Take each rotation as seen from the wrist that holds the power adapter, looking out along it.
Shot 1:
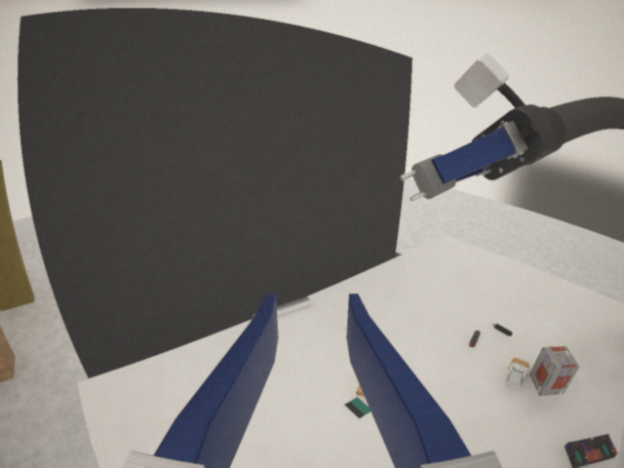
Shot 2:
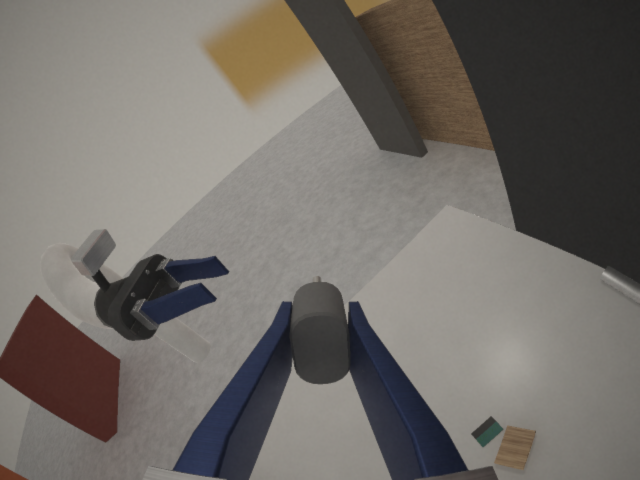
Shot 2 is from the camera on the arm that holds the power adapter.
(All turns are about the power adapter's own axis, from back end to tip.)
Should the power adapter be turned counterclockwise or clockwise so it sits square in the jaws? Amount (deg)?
Clockwise, 5°
